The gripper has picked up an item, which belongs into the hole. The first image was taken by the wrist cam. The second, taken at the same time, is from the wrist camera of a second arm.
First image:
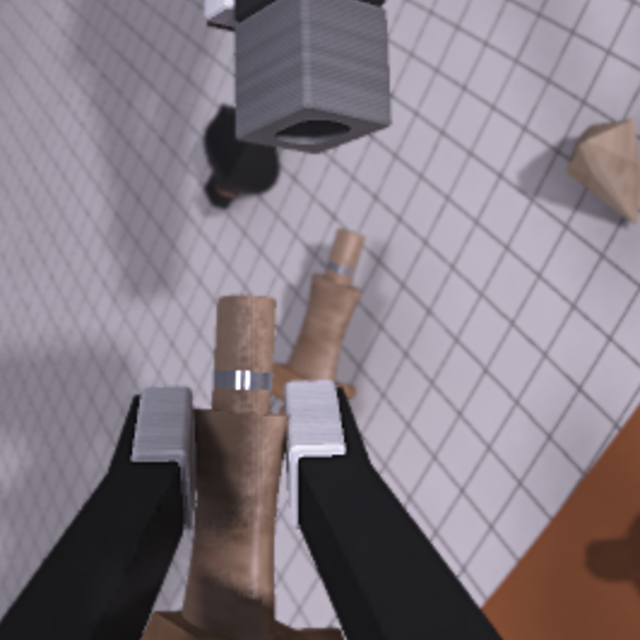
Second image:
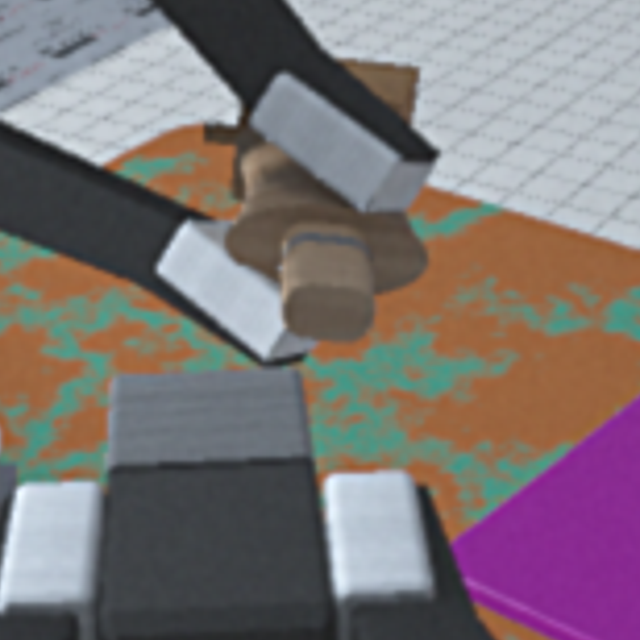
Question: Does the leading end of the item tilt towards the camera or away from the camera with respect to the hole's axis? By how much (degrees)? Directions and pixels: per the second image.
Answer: 0°
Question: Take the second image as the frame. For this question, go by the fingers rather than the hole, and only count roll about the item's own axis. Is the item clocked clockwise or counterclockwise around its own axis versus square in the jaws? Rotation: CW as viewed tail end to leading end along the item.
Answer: clockwise
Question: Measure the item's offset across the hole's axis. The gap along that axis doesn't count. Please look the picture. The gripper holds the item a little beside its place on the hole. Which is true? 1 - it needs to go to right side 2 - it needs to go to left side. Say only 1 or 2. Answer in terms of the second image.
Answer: 2
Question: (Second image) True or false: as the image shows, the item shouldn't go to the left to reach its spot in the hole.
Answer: False
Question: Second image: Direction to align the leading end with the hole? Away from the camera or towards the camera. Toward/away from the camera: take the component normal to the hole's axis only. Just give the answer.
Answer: away
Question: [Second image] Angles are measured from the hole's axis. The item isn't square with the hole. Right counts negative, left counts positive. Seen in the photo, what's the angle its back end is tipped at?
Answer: -4°
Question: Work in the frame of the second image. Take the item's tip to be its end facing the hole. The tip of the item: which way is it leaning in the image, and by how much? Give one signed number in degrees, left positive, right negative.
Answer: 4°
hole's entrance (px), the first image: [312, 132]
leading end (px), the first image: [246, 297]
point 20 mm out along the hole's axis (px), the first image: [314, 267]
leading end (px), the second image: [328, 313]
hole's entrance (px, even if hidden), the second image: [209, 438]
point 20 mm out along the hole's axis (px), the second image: [204, 351]
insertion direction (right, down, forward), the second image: [-0.01, 0.51, -0.86]
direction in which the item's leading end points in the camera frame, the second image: [-0.08, 0.53, -0.85]
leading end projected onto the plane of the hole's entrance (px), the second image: [347, 409]
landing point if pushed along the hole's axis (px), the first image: [246, 152]
